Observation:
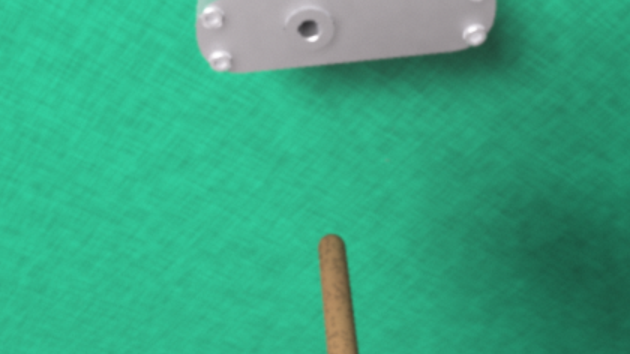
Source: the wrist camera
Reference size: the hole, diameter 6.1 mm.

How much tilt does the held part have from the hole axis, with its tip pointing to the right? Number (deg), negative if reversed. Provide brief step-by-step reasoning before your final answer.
Tip at [330, 237]
20 mm back along its center line: [339, 316]
If it were straight, that would be at [339, 316]
The difference has a component of 0.0 px to the right
At about 5.23 px/mm, that's 0.0 / 5.23 = 0.0 mm
Its back end leans asin(0.0 / 20) = 0° that way
Answer: 0
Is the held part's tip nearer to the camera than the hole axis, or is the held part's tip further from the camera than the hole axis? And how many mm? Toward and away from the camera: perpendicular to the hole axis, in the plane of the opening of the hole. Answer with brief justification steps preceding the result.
Tip at [330, 237], hole at [309, 30]
Gap along the axis ≈ 76.8 mm
Pushed straight in, it lands at [308, 30]
Its miss has a component of 0.1 px further from the camera
Scale that way ≈ 2.96 px/mm
Offset = 0.1 / 2.96 = 0.0 mm
Answer: 0.0 mm
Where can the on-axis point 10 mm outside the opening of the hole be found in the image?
[311, 51]
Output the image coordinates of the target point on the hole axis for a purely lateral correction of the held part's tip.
[331, 237]
